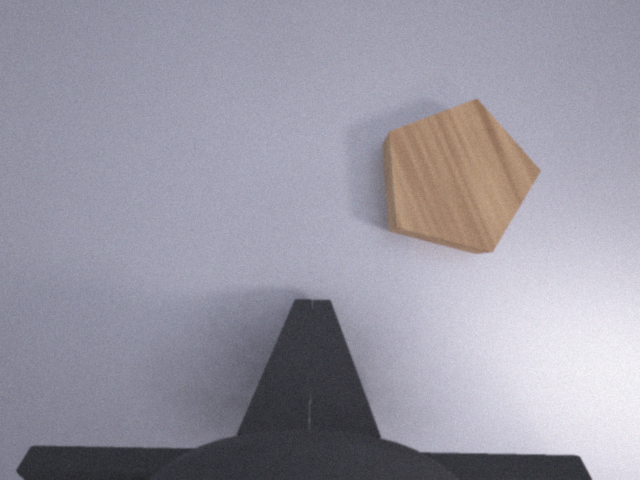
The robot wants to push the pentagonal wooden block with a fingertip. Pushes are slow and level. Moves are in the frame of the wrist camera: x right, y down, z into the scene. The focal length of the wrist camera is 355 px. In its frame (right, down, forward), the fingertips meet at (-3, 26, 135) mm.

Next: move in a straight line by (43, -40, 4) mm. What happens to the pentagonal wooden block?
It slides along with almost no turn.

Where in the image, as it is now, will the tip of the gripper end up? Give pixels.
(423, 204)
